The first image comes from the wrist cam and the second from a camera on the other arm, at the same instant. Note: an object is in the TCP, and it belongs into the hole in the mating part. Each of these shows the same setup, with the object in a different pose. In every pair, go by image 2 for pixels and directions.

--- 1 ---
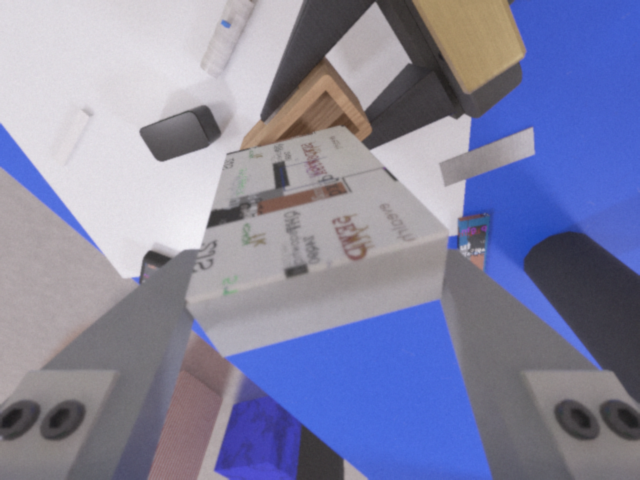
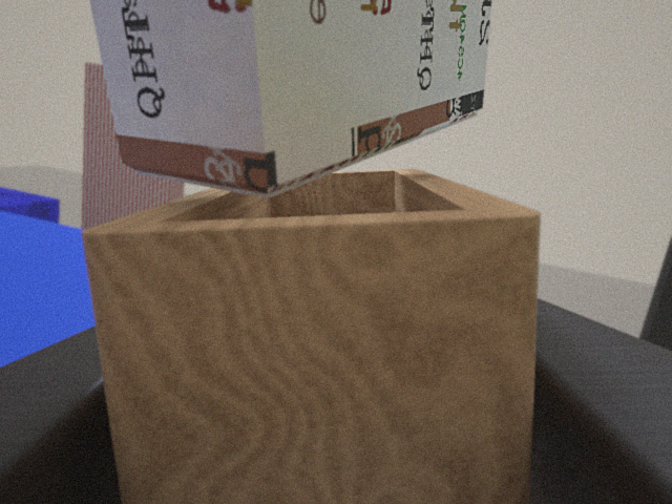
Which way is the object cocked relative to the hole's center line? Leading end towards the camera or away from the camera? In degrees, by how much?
away, 11 degrees
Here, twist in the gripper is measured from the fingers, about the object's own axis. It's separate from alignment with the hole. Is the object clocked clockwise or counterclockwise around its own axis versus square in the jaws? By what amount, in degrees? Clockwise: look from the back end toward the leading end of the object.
counterclockwise, 11 degrees
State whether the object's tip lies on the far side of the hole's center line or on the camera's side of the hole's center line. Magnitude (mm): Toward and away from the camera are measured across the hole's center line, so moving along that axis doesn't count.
far side, 2.9 mm
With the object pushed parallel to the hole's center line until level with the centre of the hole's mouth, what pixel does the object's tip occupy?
x=344, y=183

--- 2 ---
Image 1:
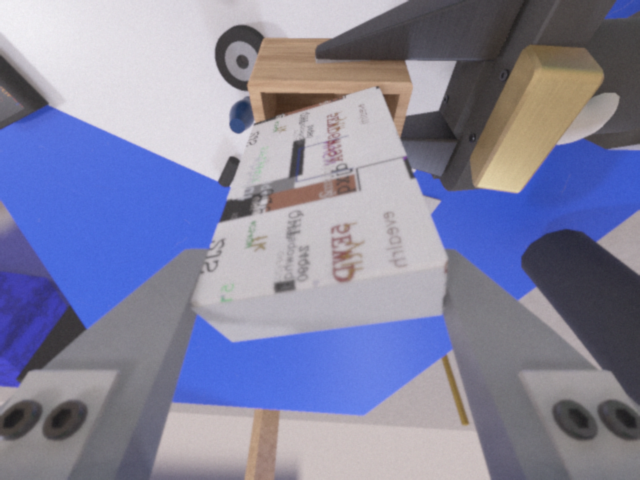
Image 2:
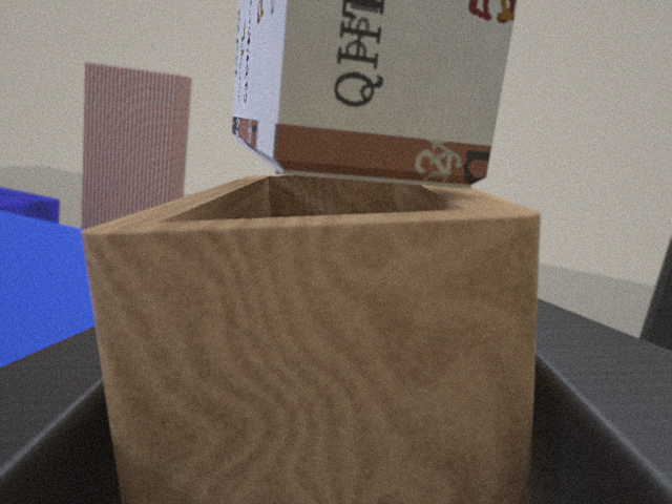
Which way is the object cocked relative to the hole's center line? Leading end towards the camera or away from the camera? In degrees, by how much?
away, 2 degrees
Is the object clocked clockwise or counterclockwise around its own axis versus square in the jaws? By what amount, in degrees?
counterclockwise, 16 degrees
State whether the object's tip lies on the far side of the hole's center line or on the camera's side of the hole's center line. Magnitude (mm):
far side, 4.4 mm
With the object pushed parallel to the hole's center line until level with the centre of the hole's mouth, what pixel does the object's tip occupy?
x=319, y=183

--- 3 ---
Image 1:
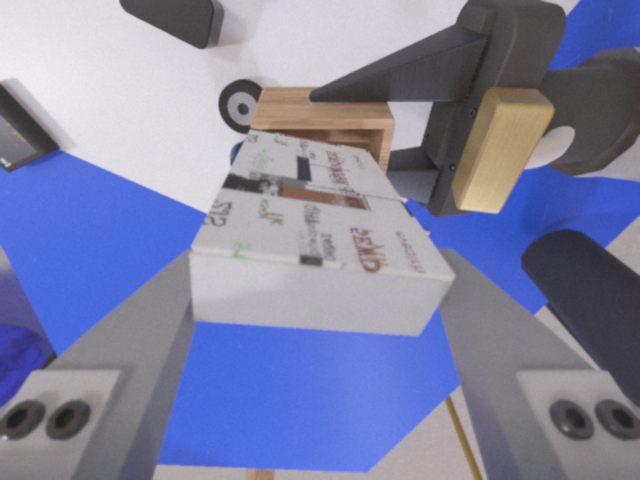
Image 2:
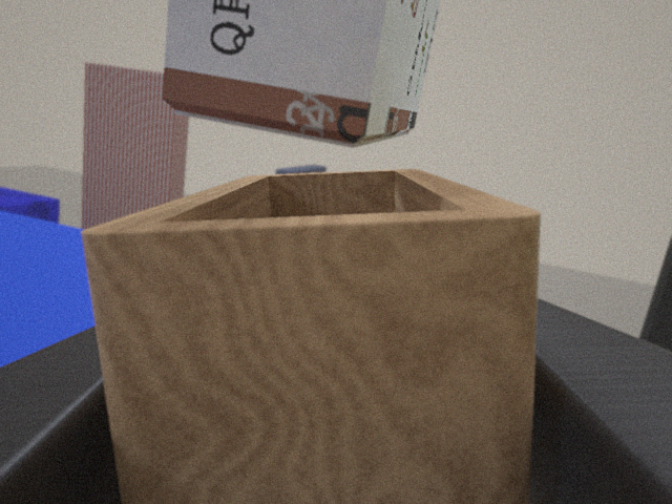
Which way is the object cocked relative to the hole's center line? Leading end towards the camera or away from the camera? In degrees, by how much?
away, 5 degrees
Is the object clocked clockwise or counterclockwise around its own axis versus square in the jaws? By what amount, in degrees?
clockwise, 12 degrees
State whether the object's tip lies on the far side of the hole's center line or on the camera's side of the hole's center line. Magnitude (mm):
far side, 8.3 mm
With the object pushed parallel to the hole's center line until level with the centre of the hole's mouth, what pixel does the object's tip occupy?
x=330, y=181

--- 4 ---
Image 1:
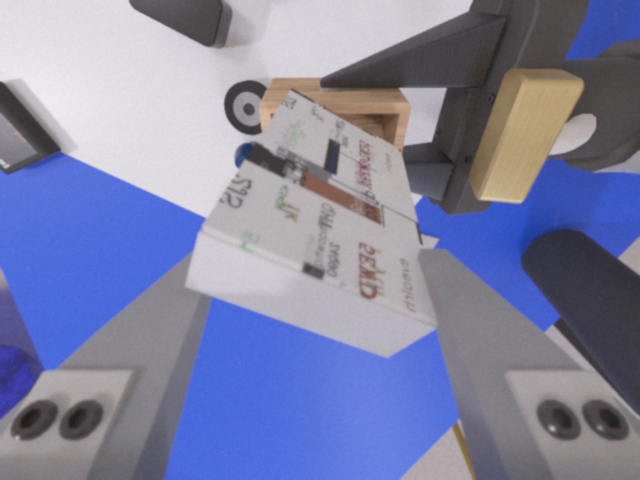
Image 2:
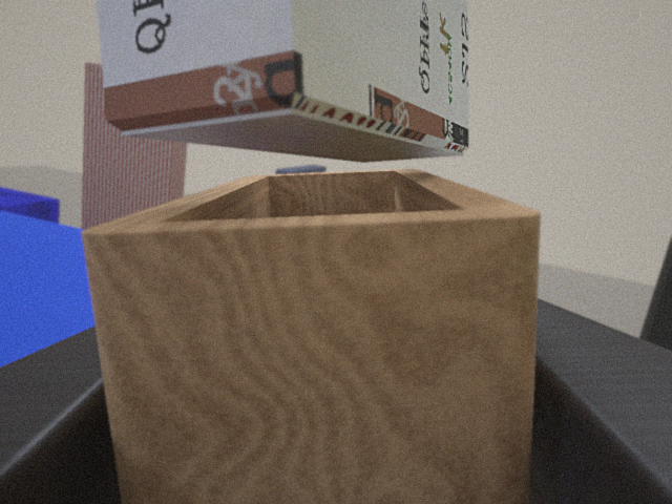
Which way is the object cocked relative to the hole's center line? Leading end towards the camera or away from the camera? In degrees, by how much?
towards, 6 degrees
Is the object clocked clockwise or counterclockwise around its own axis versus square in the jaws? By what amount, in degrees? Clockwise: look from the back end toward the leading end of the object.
clockwise, 26 degrees
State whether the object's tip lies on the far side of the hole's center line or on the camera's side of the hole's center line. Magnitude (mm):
camera's side, 1.7 mm
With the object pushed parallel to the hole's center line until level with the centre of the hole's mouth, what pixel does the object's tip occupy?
x=342, y=186
